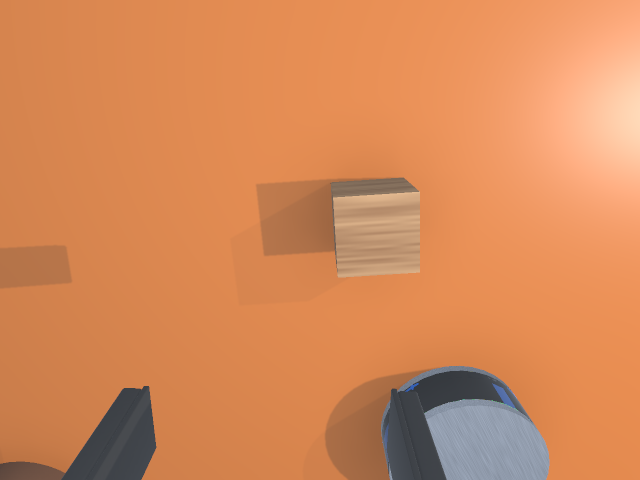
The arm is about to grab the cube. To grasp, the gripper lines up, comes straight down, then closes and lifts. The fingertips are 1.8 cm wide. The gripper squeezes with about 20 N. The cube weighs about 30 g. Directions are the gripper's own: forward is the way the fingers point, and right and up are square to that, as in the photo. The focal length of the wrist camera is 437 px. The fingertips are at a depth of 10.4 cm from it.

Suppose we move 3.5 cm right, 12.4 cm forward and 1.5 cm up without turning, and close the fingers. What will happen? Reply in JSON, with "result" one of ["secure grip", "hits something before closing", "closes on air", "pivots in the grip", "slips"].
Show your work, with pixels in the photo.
Open fingertips: (309, 221) and (421, 223)
Their height above the table: 1.0 cm
Way in: clear.
The fingers overlap it by 2.7 cm from their tips.
Width at the pads: 3.7 cm
Once gripped, the pads press on it head-on.
Weight: about 30 g
Center of mass: (372, 224), 0.1 cm horizontally from the middle of where it's gripped
The pads can hold that.
Answer: {"result": "secure grip"}
